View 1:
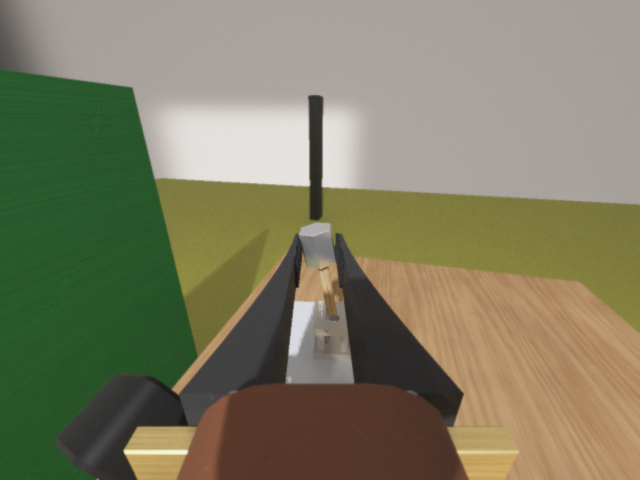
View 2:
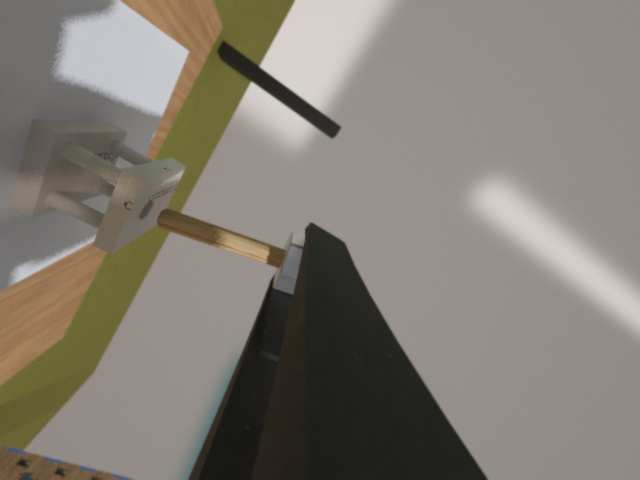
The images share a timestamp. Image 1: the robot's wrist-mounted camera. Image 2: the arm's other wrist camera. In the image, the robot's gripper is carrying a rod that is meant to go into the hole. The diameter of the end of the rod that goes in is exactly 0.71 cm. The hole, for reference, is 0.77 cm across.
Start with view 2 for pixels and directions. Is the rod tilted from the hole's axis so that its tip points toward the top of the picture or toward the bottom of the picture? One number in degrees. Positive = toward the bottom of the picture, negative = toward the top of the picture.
8.9
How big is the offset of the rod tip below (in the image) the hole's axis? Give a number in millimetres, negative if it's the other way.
-0.1
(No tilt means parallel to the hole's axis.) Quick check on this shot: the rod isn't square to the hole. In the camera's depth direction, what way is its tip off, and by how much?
Away from the camera, 6.0°
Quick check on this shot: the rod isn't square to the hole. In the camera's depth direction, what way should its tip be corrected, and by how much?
Toward the camera, 6.0°
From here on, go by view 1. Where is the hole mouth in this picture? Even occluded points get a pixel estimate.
(334, 317)
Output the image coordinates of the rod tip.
(332, 313)
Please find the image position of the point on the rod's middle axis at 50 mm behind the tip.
(319, 251)
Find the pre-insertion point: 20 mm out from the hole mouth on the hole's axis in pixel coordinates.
(335, 295)
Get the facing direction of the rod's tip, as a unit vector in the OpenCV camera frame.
[0.19, 0.90, 0.41]
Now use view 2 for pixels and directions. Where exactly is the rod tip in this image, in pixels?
(161, 217)
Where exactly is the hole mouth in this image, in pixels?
(146, 210)
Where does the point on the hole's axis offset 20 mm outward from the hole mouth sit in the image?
(201, 238)
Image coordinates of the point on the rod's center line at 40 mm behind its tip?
(273, 256)
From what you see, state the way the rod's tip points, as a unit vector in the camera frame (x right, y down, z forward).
[-0.92, -0.34, -0.19]
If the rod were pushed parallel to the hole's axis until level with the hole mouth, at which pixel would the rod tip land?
(144, 208)
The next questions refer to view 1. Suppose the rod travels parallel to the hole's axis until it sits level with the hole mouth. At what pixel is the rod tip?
(332, 320)
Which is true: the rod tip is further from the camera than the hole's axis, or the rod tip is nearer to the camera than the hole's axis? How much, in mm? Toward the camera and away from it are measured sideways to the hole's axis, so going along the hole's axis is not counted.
nearer, 2.6 mm
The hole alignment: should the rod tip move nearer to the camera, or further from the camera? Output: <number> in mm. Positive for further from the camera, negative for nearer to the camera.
2.6
